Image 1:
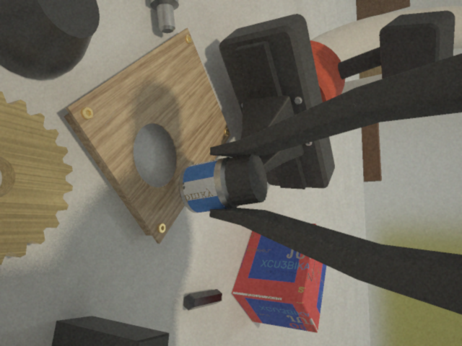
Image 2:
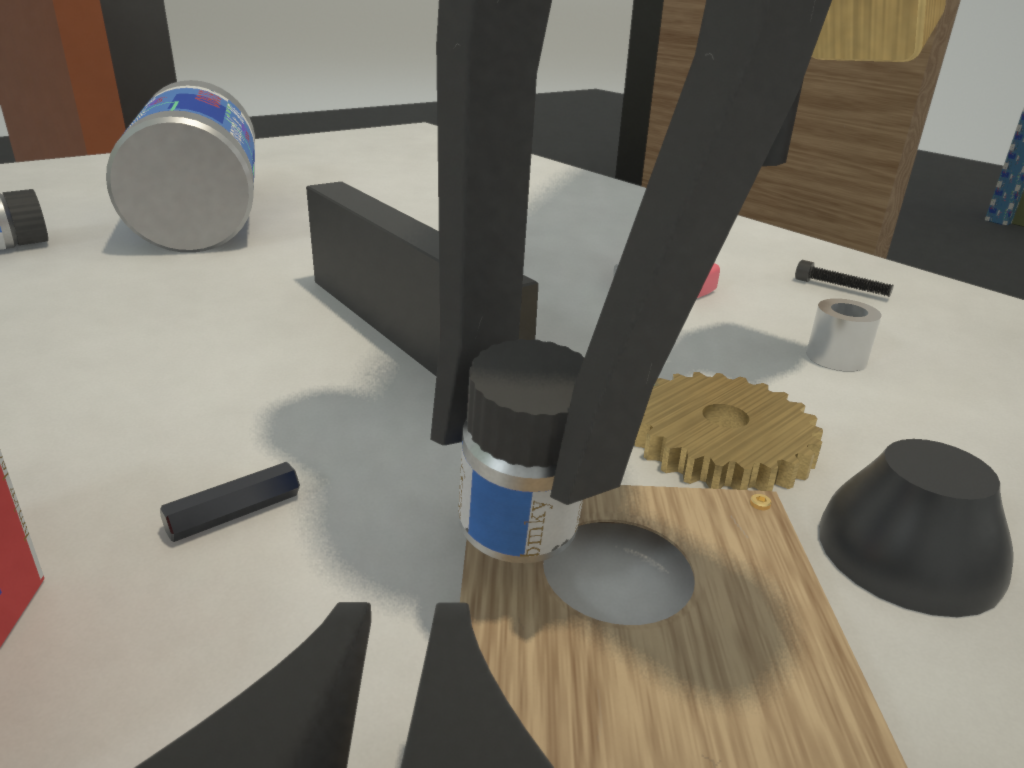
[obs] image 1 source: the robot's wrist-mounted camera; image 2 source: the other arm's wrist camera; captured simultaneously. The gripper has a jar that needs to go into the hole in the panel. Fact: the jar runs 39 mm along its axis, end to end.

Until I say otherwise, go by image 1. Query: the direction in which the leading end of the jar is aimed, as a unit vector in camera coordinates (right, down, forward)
[-0.89, 0.17, 0.42]
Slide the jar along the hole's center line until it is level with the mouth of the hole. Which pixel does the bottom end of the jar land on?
x=176, y=190
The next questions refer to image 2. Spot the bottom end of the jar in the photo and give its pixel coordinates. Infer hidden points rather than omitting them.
x=517, y=523
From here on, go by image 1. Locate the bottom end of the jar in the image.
x=190, y=189
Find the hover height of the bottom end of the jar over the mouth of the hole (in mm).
9.3 mm
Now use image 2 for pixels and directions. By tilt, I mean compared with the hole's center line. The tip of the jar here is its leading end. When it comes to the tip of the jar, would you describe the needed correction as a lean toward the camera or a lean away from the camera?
Toward
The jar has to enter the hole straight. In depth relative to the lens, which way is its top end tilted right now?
Toward the lens
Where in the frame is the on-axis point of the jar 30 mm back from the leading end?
x=530, y=412
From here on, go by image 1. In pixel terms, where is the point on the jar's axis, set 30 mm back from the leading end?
x=241, y=180
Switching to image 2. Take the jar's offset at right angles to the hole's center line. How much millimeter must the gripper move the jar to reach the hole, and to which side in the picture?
22.4 mm to the right
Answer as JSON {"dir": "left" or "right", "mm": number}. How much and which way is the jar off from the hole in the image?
{"dir": "left", "mm": 22.4}
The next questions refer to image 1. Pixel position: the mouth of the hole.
x=158, y=155
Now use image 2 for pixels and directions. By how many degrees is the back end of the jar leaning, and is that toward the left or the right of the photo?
3°, toward the right.
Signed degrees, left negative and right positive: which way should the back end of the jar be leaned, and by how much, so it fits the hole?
-3°
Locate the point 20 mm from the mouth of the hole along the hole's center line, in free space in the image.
x=629, y=490
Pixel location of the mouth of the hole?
x=618, y=564
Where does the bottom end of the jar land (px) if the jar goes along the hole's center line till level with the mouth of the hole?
x=515, y=556
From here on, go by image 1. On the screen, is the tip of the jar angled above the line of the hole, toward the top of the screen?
No
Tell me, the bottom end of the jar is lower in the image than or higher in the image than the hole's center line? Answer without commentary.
Lower
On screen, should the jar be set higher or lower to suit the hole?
higher
